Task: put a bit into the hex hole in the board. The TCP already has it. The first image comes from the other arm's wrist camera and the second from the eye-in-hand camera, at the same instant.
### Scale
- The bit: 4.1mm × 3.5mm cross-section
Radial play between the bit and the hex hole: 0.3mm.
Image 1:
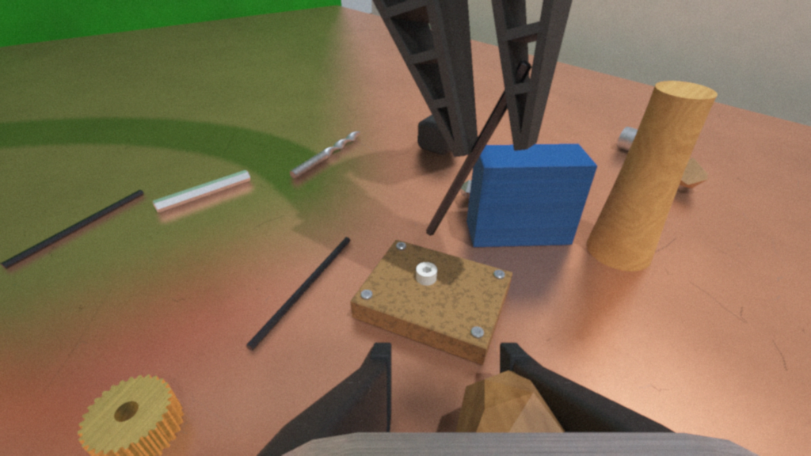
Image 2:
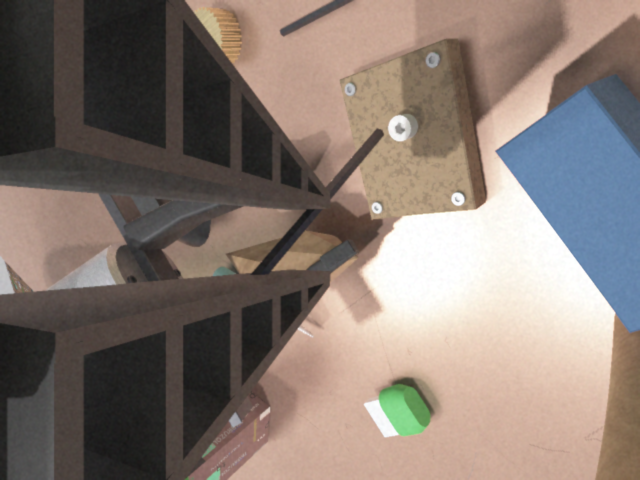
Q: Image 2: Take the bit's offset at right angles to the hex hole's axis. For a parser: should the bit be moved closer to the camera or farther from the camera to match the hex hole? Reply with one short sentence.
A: It should be moved farther from the camera.
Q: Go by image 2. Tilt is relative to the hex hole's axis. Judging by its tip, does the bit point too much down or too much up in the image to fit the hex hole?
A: up
